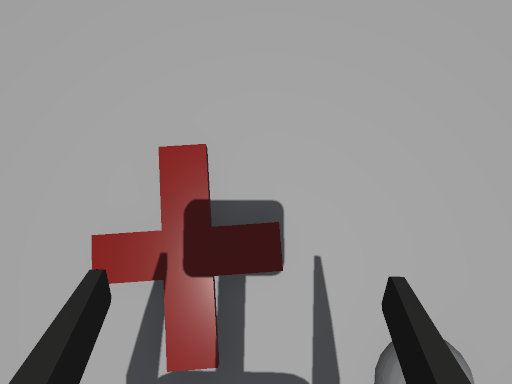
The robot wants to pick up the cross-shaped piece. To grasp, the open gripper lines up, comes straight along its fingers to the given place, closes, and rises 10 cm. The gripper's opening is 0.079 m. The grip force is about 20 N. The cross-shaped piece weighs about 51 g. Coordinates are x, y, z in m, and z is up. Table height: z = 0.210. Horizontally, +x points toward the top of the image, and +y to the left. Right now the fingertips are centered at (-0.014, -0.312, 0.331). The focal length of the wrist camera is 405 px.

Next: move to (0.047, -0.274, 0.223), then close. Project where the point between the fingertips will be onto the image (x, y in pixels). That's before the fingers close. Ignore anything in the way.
(181, 161)

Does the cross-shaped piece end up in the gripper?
No.
